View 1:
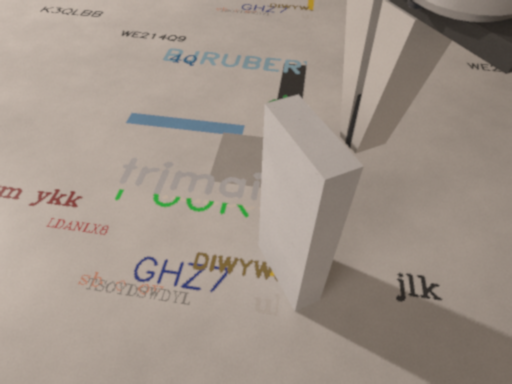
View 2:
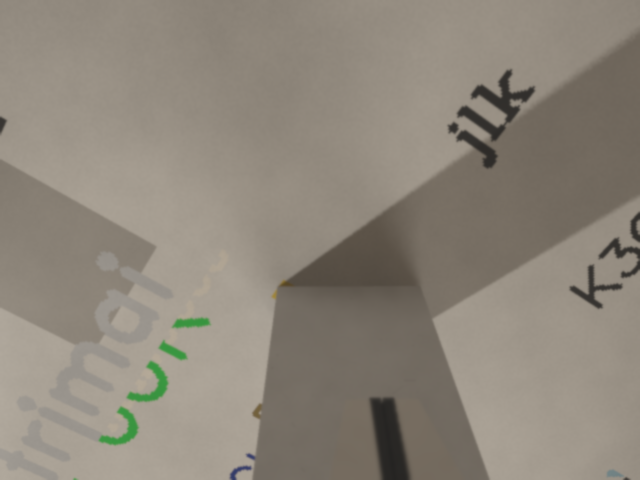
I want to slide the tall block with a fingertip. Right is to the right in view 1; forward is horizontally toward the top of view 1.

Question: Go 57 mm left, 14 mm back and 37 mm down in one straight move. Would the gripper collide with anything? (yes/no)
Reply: yes
